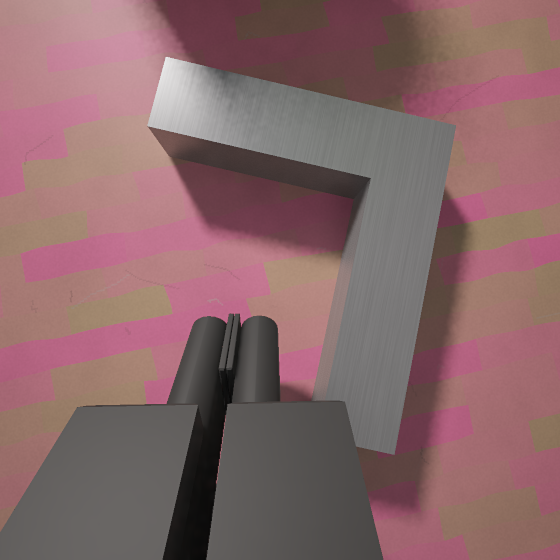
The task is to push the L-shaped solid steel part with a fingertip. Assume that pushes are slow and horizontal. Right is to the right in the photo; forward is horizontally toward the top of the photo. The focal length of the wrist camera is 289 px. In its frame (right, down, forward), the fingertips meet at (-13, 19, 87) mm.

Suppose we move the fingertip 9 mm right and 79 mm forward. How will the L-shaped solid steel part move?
It slides, and turns clockwise by about 20° (seen from above).

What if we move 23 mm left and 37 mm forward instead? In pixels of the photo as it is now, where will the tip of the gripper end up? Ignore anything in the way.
(163, 221)
